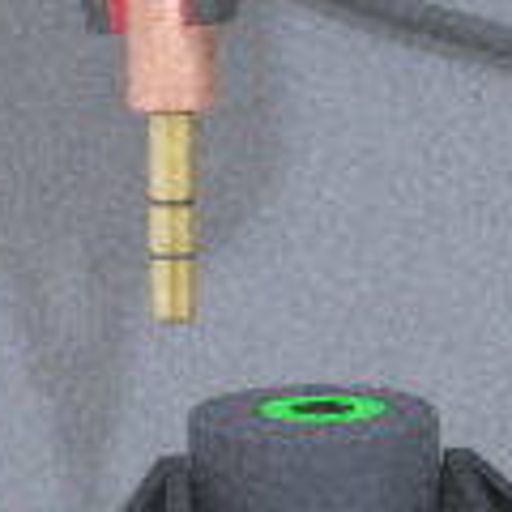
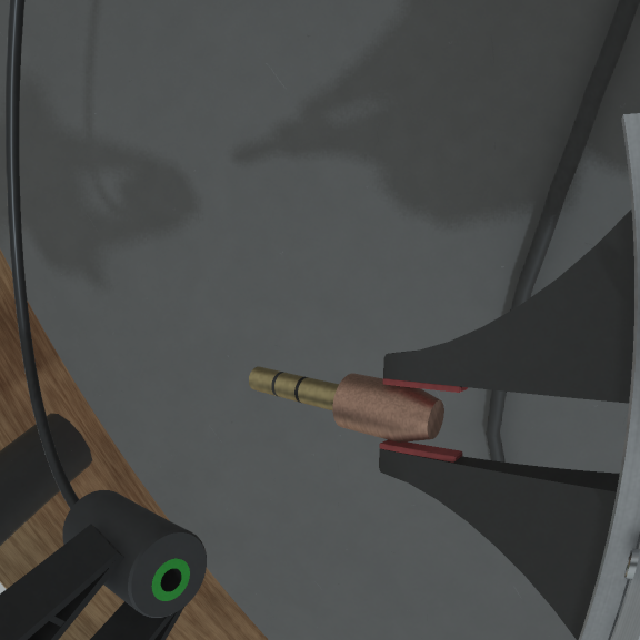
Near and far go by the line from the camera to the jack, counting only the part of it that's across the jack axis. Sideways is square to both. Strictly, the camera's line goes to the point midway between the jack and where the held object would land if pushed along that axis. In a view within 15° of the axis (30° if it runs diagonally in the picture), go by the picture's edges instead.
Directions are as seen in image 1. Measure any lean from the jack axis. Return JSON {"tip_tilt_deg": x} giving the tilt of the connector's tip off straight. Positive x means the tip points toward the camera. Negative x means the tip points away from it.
{"tip_tilt_deg": -4}
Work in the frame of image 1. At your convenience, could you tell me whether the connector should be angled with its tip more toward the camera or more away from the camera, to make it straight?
Toward
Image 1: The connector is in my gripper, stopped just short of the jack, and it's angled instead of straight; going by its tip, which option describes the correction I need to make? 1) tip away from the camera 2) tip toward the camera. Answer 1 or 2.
2
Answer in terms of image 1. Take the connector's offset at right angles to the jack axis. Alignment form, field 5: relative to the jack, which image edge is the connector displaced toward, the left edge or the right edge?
Left edge
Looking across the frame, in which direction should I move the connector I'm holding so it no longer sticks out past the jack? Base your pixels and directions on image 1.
To the right.
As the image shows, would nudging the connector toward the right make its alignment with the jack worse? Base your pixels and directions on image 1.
No
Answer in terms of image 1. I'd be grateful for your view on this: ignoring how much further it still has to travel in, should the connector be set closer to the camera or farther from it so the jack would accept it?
closer
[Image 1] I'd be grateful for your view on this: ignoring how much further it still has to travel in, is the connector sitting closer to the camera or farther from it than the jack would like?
farther
